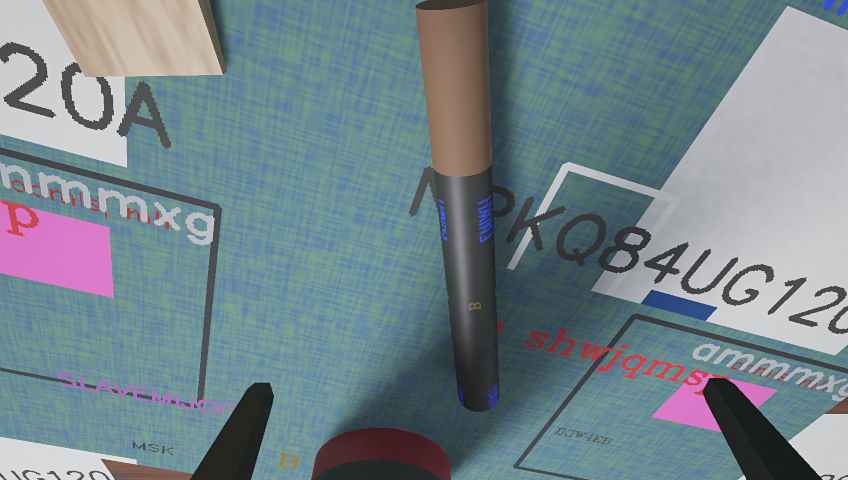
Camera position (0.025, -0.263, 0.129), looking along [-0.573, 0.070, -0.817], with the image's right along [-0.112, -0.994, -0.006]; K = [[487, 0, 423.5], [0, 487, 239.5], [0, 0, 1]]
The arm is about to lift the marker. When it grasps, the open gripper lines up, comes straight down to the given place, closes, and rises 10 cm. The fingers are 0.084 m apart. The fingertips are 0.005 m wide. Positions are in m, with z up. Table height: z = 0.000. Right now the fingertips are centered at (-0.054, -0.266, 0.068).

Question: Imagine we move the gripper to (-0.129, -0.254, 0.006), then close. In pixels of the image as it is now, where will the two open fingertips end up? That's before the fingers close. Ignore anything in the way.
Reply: (338, 382) and (554, 380)

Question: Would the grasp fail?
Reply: No

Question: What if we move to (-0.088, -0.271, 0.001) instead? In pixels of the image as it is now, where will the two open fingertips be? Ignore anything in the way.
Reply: (366, 291) and (608, 288)

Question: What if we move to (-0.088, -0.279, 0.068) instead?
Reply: (368, 479) and (730, 477)

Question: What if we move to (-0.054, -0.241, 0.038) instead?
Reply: (206, 295) and (543, 291)

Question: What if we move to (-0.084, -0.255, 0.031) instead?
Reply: (298, 355) and (585, 351)
